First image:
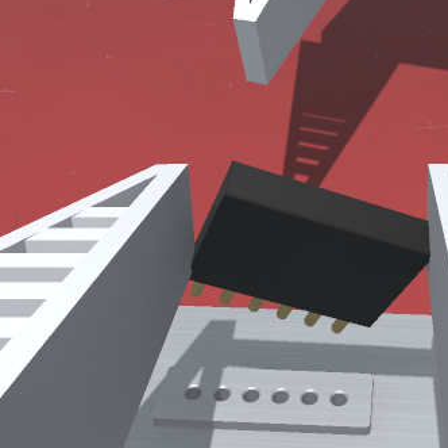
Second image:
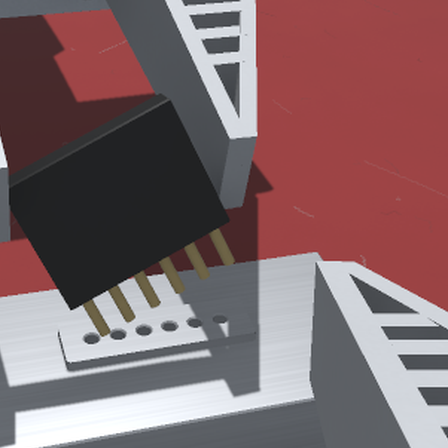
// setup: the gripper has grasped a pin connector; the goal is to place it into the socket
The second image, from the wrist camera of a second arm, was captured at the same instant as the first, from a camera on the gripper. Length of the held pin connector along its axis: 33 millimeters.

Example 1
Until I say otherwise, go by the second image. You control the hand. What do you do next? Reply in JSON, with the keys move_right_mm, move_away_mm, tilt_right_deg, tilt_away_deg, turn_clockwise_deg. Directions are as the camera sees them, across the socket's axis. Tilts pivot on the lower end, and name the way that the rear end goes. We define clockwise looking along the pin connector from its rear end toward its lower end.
{"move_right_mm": -1.9, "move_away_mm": 6.8, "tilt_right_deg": 27, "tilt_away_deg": -9, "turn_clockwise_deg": 3}
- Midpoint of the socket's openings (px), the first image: (265, 395)
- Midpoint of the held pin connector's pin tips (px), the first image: (267, 310)
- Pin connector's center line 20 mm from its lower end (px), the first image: (306, 252)
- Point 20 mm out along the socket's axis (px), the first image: (257, 309)
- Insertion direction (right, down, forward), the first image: [-0.01, 0.86, 0.51]
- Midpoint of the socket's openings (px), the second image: (156, 328)
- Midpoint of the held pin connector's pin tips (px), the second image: (168, 297)
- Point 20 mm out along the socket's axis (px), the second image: (158, 243)
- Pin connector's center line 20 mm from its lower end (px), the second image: (117, 204)
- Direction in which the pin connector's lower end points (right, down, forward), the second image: [0.43, 0.82, 0.37]
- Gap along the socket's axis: 0.013 m
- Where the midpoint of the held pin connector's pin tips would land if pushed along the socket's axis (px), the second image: (166, 352)
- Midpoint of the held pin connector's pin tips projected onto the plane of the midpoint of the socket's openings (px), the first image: (272, 363)
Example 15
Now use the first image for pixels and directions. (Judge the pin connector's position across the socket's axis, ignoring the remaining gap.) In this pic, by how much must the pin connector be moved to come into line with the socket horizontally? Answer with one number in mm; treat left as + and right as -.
+2 mm
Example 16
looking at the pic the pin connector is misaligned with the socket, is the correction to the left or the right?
to the left
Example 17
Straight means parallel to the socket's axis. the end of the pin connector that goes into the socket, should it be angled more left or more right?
right
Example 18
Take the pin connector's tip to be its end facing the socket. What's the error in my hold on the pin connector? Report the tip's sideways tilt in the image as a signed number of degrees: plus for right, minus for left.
-19°
